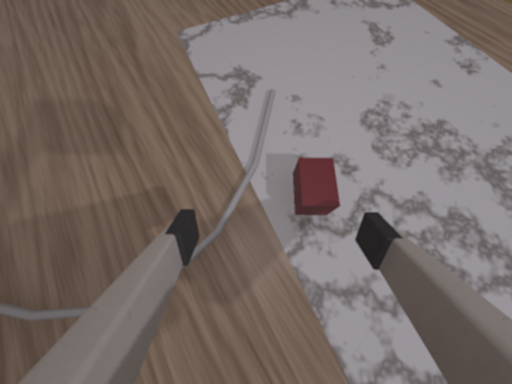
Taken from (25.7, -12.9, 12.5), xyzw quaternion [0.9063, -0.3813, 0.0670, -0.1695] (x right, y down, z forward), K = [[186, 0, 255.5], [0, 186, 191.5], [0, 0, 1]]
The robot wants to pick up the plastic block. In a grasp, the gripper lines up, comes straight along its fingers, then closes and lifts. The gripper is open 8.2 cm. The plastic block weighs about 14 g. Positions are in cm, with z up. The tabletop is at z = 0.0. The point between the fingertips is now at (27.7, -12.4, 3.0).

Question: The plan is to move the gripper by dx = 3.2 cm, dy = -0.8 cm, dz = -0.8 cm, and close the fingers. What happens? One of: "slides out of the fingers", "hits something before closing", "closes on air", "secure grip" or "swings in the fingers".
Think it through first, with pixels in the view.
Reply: Open fingertips: (252, 197) and (393, 199)
Their height above the table: 2.2 cm
Way in: clear.
The fingers overlap it by 0.4 cm from their tips.
Width at the pads: 2.1 cm
Once gripped, the pads press on it head-on.
Weight: about 14 g
Center of mass: (313, 187)
The pads can hold that.
Answer: secure grip
